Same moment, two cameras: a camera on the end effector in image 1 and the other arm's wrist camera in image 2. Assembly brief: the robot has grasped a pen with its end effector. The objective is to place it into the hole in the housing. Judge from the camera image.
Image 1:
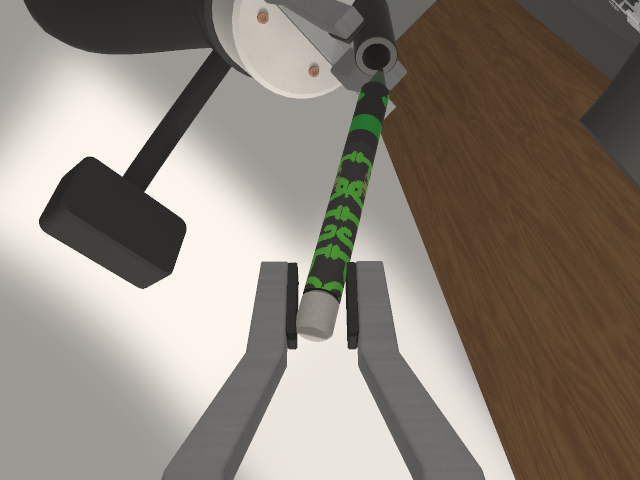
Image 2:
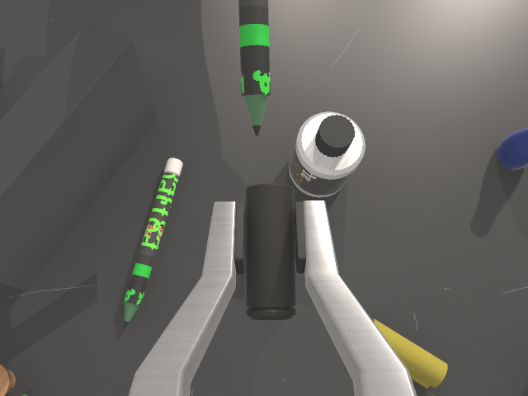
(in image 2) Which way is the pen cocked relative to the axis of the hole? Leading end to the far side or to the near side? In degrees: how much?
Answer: 17 deg to the far side
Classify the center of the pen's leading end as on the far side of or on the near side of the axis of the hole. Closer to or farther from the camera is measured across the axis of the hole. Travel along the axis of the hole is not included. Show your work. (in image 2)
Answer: Image 2: leading end at (256, 135), hole at (269, 188)
Image 1: leading end at (381, 68), hole at (376, 56)
Let g be the gap along the axis, d the offset away from image 2's camera, and s the offset to the right in image 2
s ≈ -3.6 mm
In image 2 it looks 16.4 mm out along the axis: 0.98 g - 0.18 d = 16.4
In image 1 it looks 1.0 mm across the axis (right is positive): 0.87 d + 0.5 s = 1.0
Solving: g = 17.3 mm, d = 3.2 mm
=> Far side
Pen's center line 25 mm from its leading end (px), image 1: (367, 122)
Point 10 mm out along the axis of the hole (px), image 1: (378, 71)
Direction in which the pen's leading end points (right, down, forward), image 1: [0.22, -0.79, 0.57]
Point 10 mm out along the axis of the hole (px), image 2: (268, 155)
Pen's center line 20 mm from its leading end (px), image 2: (255, 69)
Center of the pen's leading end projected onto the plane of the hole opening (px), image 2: (257, 190)
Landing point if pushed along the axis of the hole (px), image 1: (377, 43)
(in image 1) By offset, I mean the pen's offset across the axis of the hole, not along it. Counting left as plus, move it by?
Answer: 1.1 mm
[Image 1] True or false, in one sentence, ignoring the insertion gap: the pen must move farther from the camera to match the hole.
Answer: True, it must move farther from the camera.
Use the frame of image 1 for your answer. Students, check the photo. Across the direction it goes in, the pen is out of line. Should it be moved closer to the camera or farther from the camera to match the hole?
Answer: Farther
